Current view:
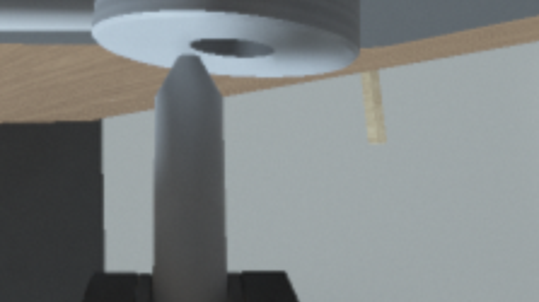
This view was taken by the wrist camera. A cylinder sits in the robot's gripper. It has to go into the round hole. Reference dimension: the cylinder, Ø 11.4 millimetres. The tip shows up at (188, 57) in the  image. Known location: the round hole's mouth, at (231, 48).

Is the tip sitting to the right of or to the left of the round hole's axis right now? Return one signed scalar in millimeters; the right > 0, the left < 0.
-7.2
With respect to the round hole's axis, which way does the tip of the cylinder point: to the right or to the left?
left
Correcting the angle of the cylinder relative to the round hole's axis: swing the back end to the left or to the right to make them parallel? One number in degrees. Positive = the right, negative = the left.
-4.9
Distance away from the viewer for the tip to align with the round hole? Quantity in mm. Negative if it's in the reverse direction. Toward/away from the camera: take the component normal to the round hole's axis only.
-1.1
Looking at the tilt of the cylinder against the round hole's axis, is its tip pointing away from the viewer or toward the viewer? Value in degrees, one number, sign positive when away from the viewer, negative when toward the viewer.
+5.1
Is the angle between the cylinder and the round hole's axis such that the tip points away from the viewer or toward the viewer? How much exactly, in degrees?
away, 5.1°
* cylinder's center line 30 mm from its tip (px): (189, 248)
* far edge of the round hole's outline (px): (230, 56)
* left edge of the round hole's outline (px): (189, 44)
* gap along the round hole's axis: 2.0 mm
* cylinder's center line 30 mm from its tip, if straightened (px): (173, 248)
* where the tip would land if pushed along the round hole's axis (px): (189, 46)
